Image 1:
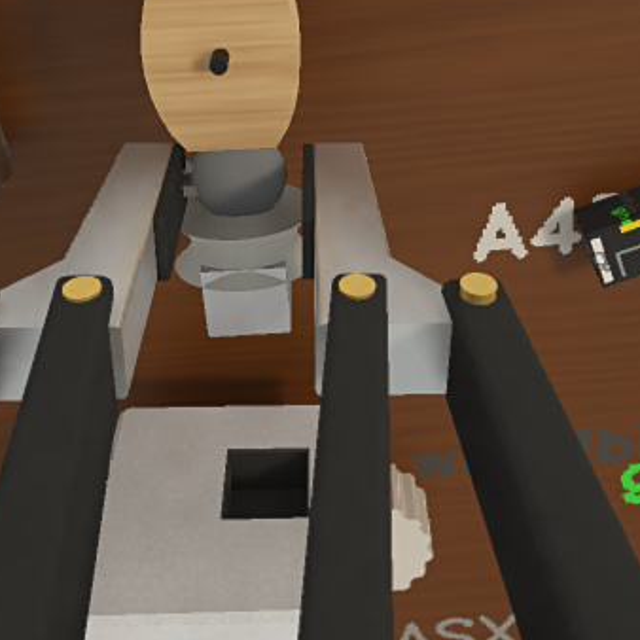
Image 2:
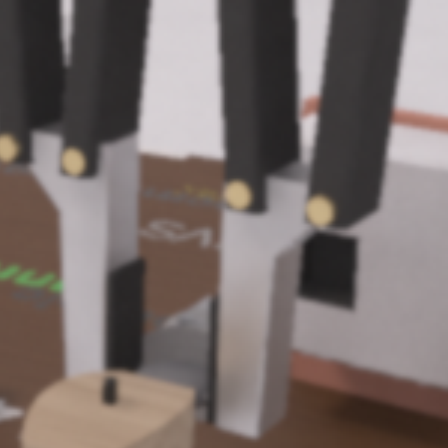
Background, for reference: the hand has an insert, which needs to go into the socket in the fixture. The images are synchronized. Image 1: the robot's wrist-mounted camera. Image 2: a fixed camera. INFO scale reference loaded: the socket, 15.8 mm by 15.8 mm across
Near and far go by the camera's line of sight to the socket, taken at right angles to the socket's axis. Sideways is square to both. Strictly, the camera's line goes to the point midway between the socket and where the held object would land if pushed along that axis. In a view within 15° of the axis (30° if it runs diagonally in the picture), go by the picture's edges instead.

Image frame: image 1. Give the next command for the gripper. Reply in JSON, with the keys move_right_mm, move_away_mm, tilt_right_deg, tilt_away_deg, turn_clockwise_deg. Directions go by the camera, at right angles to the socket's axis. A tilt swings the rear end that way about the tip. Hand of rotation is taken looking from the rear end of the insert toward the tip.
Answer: {"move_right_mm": 2.0, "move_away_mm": -2.3, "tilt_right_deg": 4, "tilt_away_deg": 1, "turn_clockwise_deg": 0}

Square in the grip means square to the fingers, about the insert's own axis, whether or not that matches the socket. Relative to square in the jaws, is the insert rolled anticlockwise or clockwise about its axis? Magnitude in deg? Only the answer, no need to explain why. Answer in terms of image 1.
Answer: 0°
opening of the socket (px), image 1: (266, 482)
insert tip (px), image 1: (252, 309)
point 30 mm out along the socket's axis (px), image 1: (264, 363)
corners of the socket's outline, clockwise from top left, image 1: (229, 451), (306, 449), (306, 515), (223, 517)
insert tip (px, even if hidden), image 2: (241, 337)
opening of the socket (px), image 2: (321, 267)
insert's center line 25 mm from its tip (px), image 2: (183, 379)
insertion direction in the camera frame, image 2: [0.53, -0.13, 0.84]
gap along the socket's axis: 40.6 mm
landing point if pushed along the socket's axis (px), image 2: (330, 278)
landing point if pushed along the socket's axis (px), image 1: (256, 473)

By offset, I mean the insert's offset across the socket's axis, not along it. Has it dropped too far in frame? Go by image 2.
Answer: Yes

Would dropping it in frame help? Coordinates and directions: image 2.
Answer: No
